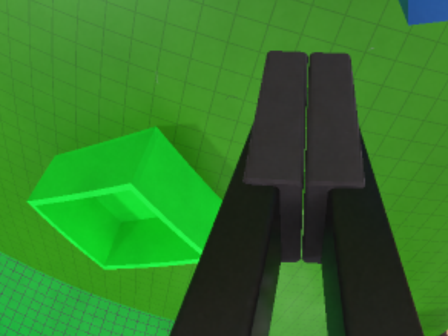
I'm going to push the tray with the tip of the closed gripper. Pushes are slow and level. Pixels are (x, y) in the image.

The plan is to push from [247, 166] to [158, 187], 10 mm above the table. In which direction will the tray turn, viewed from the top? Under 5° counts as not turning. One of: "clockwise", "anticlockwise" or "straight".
straight
